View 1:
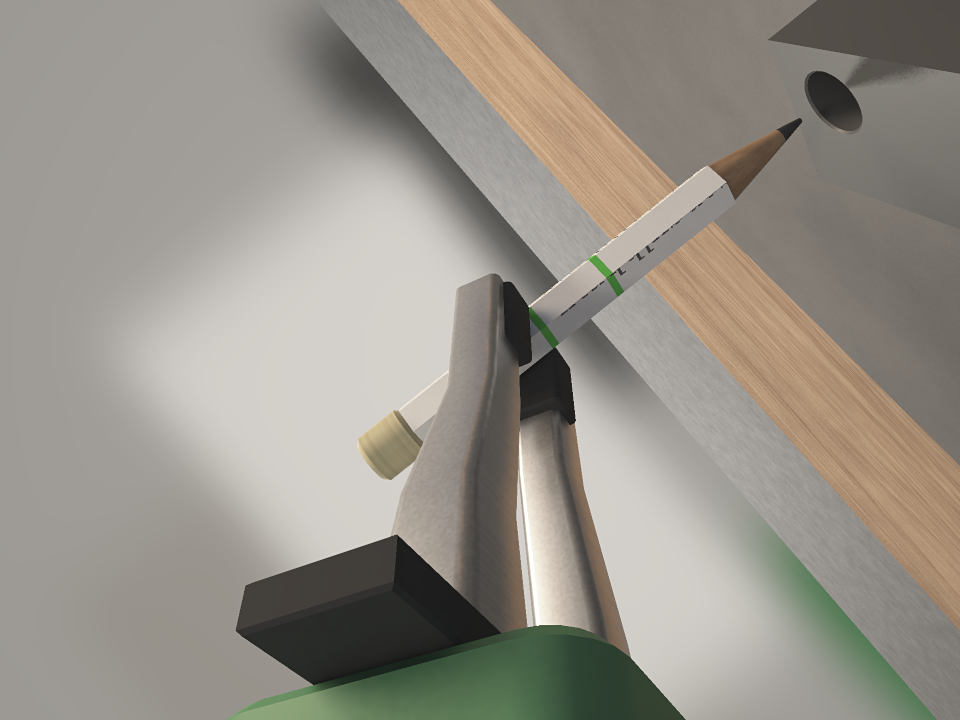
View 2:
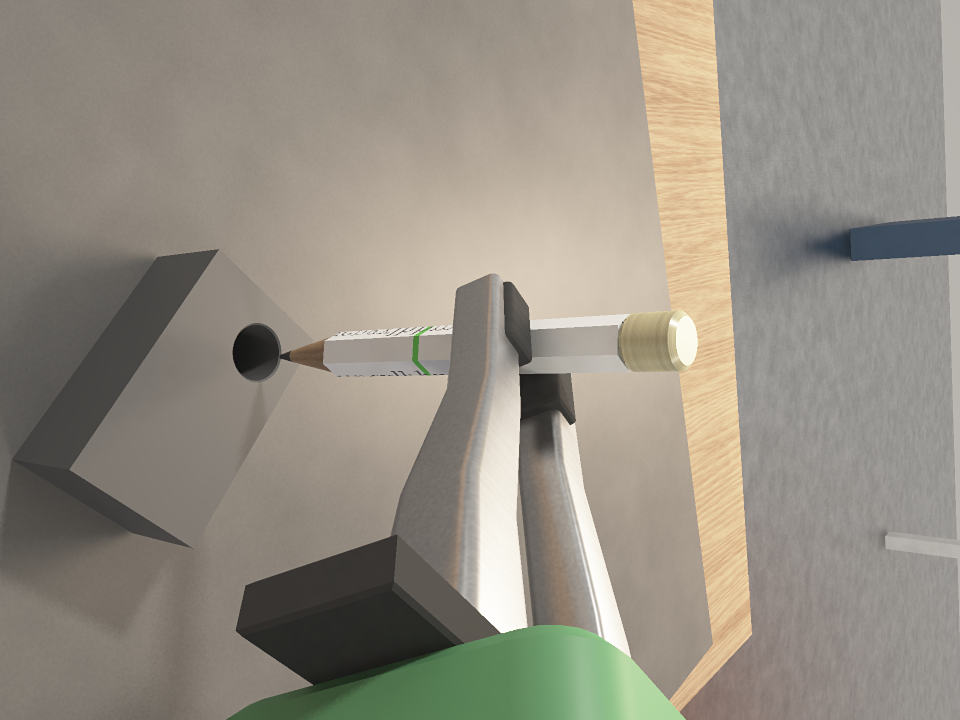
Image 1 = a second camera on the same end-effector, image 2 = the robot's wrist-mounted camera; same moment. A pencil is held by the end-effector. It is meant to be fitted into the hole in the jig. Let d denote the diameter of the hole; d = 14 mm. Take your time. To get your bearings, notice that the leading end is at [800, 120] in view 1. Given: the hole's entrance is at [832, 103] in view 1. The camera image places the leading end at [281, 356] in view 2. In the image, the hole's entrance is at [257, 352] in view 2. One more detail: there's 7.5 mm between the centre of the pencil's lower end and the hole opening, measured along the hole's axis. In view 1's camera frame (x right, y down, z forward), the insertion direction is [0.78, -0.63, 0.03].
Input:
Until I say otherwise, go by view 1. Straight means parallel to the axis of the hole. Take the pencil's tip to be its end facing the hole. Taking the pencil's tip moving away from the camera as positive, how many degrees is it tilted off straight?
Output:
-2°
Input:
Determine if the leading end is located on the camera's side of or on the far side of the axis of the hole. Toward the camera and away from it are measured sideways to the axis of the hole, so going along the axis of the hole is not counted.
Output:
camera's side
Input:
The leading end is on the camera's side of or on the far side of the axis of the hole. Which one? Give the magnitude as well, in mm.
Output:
camera's side, 0.9 mm
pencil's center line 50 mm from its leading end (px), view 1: [599, 280]
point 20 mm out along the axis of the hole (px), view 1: [754, 166]
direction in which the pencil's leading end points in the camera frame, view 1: [0.78, -0.62, 0.00]
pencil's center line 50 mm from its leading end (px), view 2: [434, 350]
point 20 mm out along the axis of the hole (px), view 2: [310, 352]
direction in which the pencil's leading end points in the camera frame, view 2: [-0.78, 0.03, 0.62]
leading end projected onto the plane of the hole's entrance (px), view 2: [261, 356]
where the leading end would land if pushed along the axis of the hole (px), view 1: [830, 96]
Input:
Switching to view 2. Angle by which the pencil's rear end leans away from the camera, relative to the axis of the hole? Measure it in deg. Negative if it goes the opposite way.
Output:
0
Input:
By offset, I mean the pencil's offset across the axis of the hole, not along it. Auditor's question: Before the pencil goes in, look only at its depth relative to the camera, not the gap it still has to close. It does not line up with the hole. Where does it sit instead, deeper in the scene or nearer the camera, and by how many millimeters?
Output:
Deeper in the scene, 1.4 mm
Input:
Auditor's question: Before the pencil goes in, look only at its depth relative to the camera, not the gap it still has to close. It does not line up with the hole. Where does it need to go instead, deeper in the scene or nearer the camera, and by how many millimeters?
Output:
Nearer the camera, 1.4 mm
